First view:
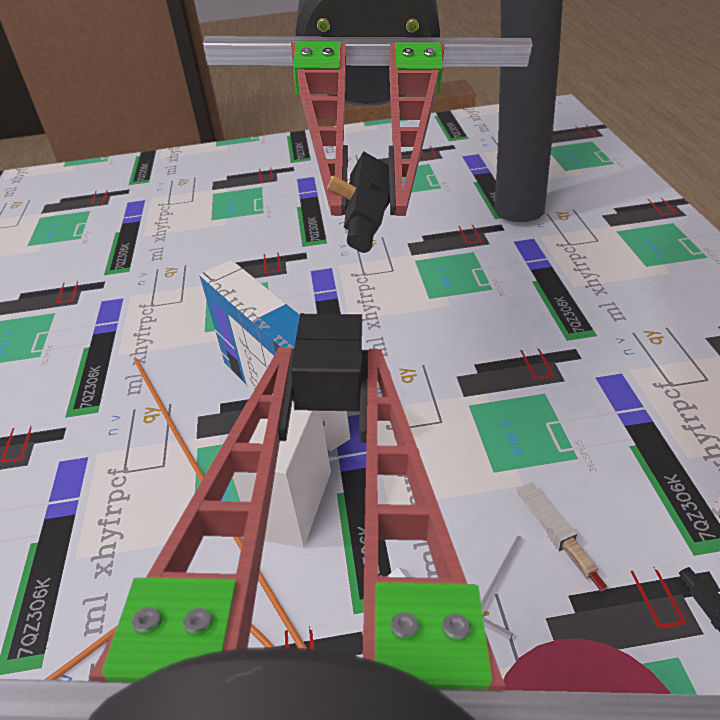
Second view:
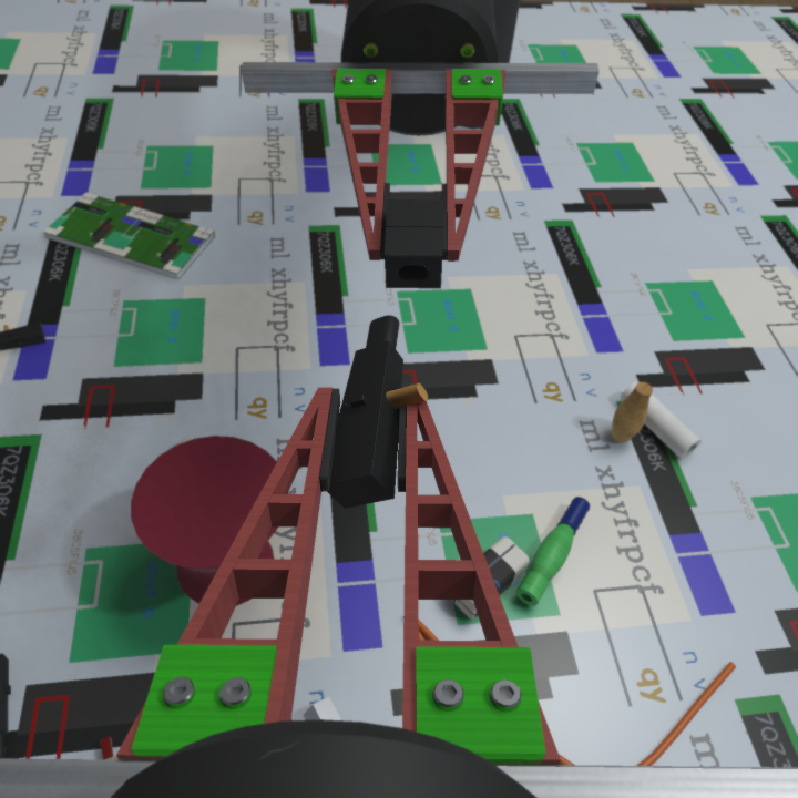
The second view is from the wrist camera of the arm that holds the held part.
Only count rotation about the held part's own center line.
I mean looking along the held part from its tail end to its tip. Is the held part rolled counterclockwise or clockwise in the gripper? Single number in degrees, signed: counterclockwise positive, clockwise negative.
28
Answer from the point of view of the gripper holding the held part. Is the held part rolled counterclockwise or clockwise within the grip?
Counterclockwise
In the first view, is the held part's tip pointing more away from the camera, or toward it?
Toward
